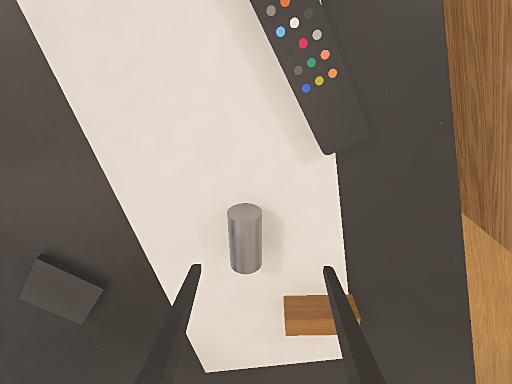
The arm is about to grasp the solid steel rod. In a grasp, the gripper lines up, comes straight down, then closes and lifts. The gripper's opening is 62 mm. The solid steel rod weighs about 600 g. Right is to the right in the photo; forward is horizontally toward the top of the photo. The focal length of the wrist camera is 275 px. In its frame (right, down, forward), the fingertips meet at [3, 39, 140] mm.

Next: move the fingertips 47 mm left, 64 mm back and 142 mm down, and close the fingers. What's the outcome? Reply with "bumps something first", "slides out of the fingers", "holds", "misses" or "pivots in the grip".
bumps something first
